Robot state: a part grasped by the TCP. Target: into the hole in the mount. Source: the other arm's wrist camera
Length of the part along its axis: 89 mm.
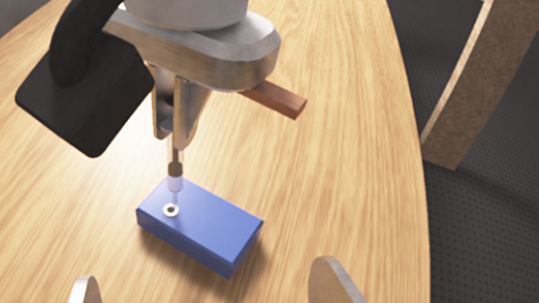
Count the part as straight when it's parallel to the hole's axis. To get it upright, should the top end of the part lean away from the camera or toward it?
toward
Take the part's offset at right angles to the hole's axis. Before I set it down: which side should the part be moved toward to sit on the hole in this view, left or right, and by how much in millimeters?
Left, 2.8 millimeters
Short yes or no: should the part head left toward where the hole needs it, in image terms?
Yes
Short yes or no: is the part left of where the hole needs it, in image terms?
No
